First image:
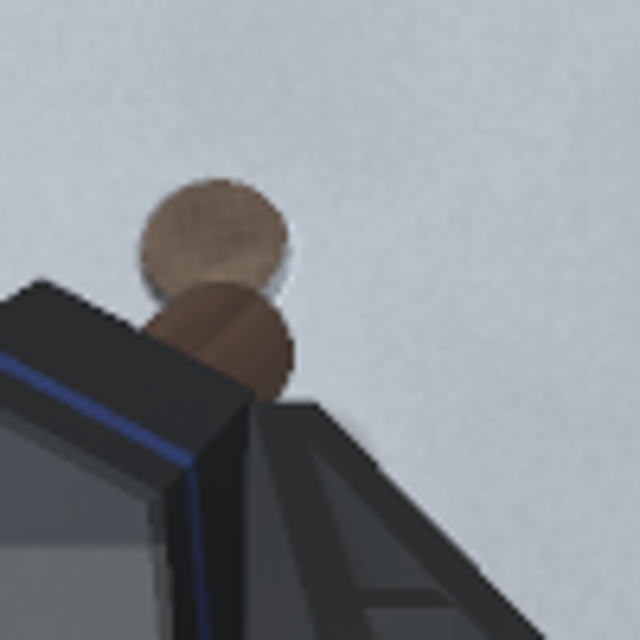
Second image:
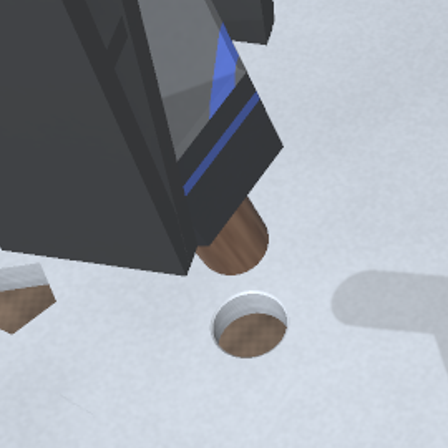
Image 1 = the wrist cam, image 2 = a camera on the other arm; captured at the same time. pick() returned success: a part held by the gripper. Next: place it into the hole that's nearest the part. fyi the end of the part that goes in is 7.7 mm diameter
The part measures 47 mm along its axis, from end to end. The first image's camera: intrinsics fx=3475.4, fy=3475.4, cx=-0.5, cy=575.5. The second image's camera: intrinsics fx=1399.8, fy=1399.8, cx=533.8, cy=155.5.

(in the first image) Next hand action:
Tilt the part's rear end 17 deg right, pivoting on its leading end. Move the part 1 mm right and 1 mm up in the image. Then push it straight in.
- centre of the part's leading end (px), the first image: (223, 351)
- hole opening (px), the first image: (217, 255)
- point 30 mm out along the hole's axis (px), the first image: (253, 389)
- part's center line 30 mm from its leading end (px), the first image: (66, 508)
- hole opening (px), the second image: (249, 323)
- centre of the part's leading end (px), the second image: (233, 241)
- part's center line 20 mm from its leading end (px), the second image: (189, 180)
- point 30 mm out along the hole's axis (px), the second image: (214, 175)
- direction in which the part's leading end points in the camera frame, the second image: [0.01, 0.34, 0.94]
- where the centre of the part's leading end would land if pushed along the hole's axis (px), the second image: (254, 330)
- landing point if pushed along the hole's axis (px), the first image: (203, 268)
